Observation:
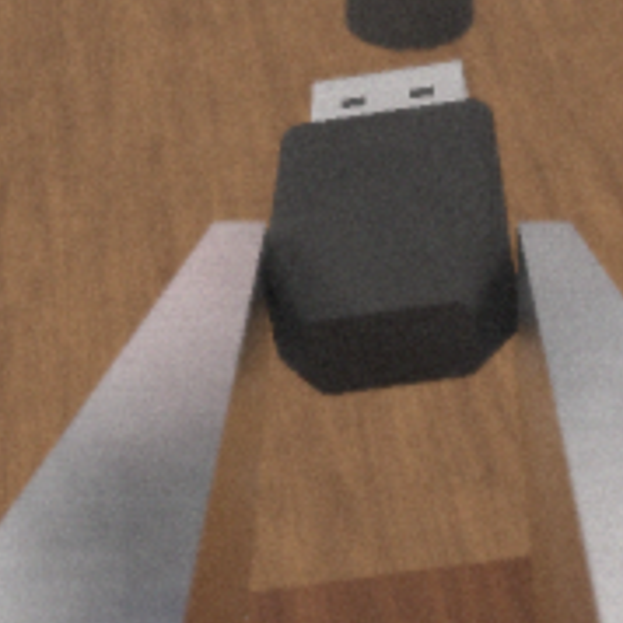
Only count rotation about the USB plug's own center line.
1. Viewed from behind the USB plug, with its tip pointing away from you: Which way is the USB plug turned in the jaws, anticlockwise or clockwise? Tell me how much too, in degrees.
Anticlockwise, 9°

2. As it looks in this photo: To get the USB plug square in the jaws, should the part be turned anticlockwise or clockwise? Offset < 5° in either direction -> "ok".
Clockwise

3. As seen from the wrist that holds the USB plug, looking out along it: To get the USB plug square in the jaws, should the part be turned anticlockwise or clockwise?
Clockwise

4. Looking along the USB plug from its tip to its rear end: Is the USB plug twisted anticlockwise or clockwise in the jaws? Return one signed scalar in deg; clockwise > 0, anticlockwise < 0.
9

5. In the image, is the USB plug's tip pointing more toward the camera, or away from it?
Away
